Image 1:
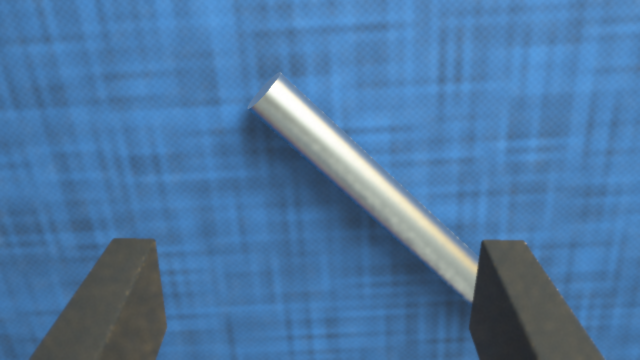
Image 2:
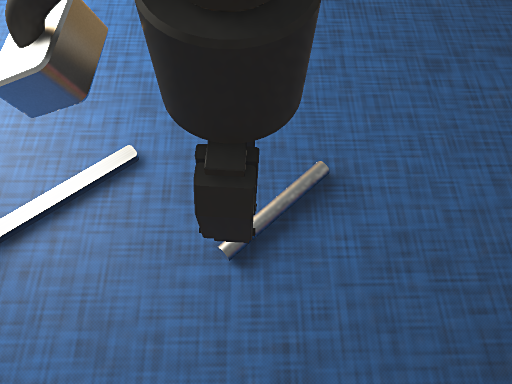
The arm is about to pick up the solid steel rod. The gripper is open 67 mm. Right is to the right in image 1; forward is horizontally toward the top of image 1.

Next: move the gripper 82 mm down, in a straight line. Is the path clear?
Yes

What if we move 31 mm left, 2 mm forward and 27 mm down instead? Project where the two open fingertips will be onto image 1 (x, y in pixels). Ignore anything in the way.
(65, 217) and (329, 218)

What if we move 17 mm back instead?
(169, 348) and (465, 349)
